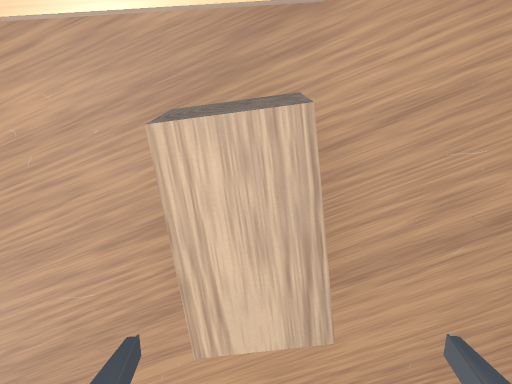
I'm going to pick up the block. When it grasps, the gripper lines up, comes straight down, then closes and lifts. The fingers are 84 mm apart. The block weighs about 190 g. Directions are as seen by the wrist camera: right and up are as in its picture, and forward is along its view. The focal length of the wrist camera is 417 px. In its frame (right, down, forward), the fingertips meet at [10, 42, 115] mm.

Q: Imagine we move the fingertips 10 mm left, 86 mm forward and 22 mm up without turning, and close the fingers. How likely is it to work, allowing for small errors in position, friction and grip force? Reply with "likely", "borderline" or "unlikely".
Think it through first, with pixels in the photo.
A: Open fingertips: [169, 233] and [344, 233]
Their height above the table: 15 mm
Way in: clear.
The fingers overlap it by 35 mm from their tips.
Width at the pads: 62 mm
Once gripped, the pads press on it about 5° from head-on.
Weight: about 190 g
Center of mass: [249, 220], 11 mm horizontally from the middle of where it's gripped
The pads can hold that.
Answer: likely

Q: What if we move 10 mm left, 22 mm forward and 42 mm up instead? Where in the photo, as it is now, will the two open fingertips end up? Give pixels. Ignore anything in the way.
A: [129, 193] and [384, 192]

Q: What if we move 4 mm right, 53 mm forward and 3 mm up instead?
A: [186, 289] and [394, 289]

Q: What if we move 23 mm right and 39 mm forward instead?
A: [232, 306] and [460, 306]
